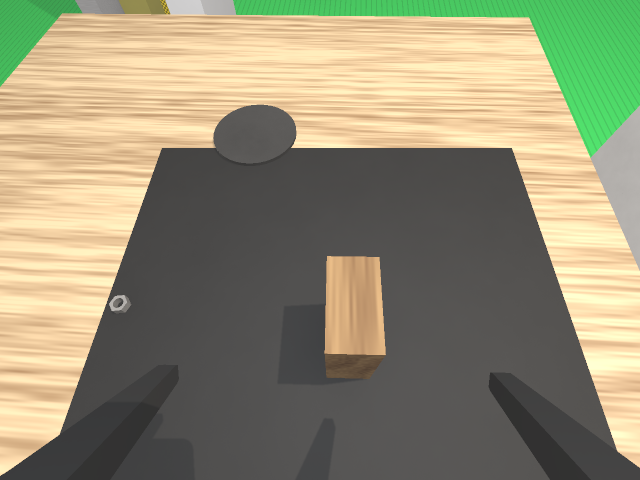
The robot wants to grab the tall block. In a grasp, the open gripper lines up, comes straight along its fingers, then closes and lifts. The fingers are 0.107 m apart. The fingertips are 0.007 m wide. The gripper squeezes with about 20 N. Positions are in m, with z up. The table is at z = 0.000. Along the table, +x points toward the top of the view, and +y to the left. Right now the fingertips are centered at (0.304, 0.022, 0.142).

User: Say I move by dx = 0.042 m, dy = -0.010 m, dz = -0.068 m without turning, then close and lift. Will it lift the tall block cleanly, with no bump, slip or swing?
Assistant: Yes

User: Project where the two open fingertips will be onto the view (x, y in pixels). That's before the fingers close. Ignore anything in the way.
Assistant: (255, 315) and (440, 318)

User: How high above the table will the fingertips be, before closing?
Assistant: 0.073 m

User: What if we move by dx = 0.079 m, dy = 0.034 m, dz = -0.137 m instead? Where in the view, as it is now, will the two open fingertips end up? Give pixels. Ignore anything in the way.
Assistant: (222, 296) and (353, 298)

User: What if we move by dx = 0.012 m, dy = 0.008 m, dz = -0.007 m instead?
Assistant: (172, 341) and (452, 346)

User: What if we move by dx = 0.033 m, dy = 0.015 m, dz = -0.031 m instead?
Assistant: (187, 309) and (412, 313)
